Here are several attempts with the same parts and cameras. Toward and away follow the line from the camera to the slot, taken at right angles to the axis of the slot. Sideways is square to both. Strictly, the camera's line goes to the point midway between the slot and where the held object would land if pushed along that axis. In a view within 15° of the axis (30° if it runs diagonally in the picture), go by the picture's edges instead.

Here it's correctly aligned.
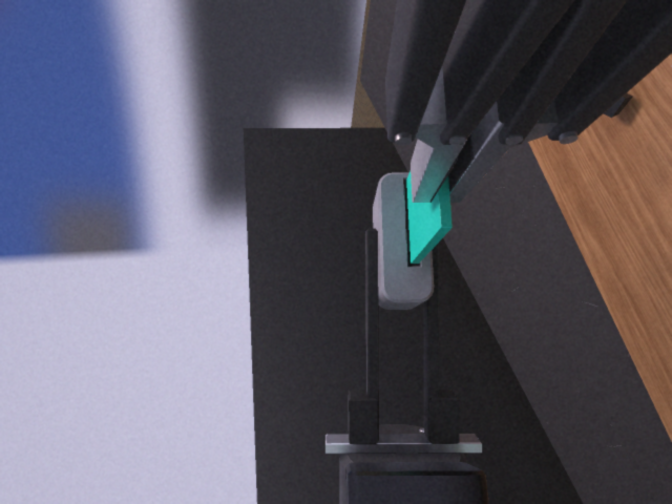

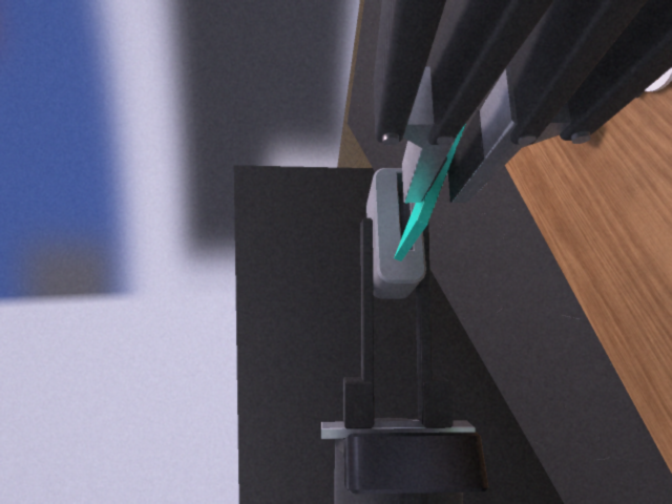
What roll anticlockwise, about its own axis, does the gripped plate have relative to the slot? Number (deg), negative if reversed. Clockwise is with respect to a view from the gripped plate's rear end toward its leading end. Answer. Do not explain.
-23

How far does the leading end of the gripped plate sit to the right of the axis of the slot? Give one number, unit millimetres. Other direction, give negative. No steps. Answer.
+7

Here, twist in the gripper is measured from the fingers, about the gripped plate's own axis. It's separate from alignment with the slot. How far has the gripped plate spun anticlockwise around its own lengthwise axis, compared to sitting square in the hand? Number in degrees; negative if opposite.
-23

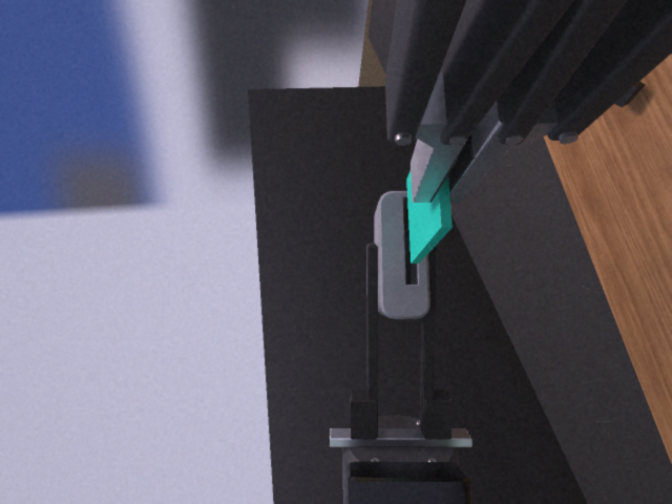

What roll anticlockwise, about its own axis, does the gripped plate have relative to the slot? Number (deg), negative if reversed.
0

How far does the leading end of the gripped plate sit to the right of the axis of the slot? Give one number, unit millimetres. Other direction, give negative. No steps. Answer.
-1

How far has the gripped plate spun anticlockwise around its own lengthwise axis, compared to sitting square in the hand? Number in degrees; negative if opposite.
0

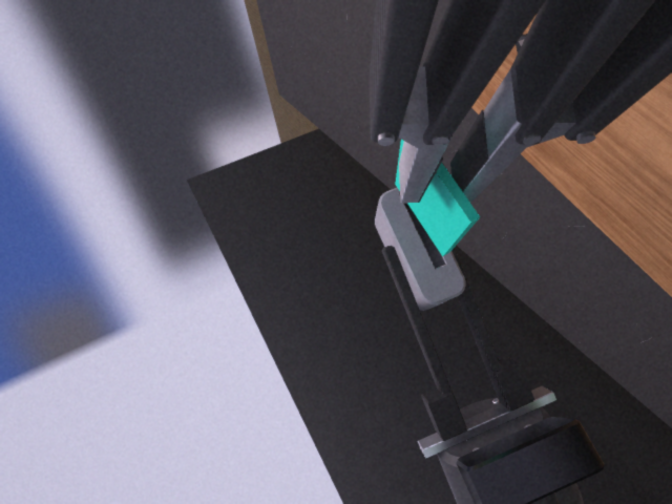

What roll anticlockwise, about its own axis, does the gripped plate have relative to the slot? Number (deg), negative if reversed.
+7

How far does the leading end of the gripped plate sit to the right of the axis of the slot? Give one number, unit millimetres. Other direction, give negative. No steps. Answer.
-3

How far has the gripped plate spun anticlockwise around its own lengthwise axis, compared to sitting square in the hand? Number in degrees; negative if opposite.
+29

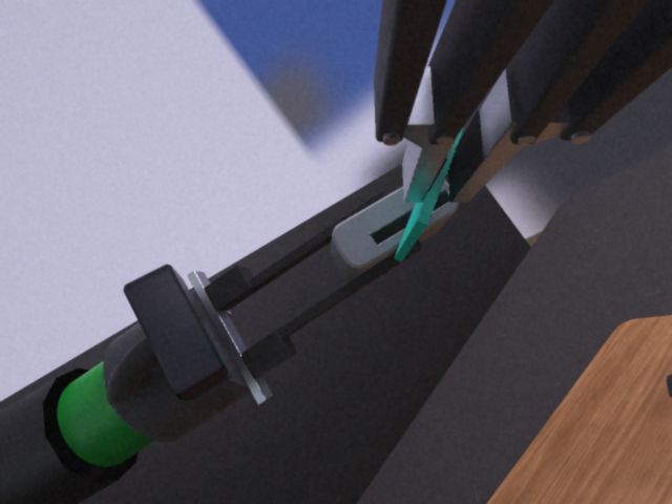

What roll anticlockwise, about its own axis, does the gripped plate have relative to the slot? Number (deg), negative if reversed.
+36

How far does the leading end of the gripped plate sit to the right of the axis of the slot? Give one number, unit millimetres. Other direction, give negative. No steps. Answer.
0

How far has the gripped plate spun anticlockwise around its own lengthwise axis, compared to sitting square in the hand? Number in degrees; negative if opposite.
-23

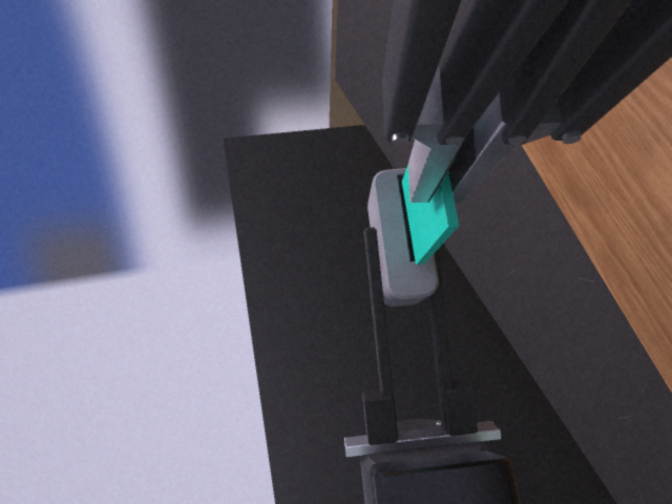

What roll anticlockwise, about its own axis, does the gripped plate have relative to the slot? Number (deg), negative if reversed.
+1

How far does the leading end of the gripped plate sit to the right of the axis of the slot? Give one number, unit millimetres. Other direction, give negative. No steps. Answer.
+3

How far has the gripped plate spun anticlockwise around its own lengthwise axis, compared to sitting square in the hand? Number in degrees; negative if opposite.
+6

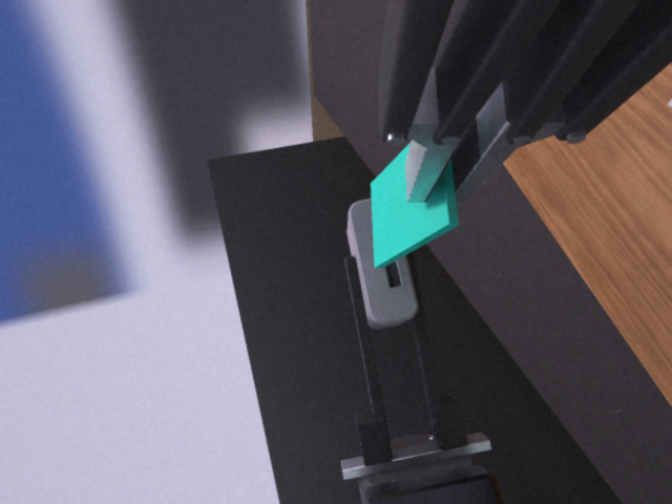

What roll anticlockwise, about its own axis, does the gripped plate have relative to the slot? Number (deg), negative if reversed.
-10

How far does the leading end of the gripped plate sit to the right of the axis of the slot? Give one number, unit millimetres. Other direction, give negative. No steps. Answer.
-9

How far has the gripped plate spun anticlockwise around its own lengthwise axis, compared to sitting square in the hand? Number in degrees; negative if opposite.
+1
